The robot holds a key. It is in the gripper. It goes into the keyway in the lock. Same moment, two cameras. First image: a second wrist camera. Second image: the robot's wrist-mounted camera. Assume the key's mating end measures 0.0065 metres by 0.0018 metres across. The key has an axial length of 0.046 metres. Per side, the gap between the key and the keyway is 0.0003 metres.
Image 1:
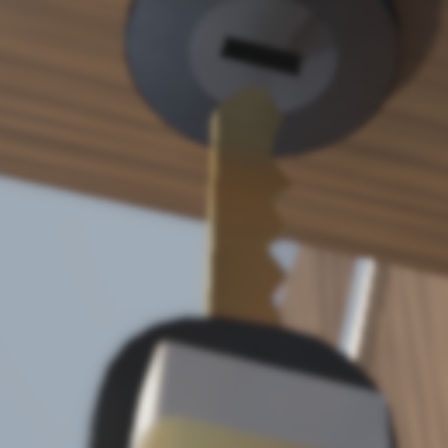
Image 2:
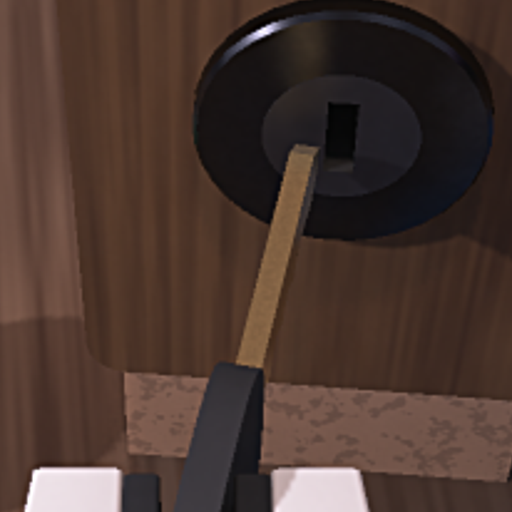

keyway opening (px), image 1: (262, 56)
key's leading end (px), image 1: (253, 94)
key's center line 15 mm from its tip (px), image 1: (250, 231)
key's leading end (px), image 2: (307, 155)
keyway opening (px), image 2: (341, 137)
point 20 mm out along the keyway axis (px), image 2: (327, 331)
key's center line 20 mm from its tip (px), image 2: (256, 358)
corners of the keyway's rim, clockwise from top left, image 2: (328, 101), (360, 103), (352, 172), (322, 170)
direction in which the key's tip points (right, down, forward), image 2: [0.22, -0.85, 0.48]
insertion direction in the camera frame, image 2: [0.10, -0.84, 0.54]
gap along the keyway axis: 2.2 mm
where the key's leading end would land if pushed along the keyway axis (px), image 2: (308, 135)
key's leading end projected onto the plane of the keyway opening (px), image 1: (254, 78)

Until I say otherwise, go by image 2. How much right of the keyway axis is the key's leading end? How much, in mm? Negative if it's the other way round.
-2.5

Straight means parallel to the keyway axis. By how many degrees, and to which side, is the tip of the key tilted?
7° to the right

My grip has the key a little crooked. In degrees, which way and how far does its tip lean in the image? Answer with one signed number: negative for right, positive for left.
-7°

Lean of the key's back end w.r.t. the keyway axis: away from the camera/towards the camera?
away

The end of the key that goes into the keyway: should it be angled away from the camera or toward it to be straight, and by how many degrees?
Away from the camera, 3°
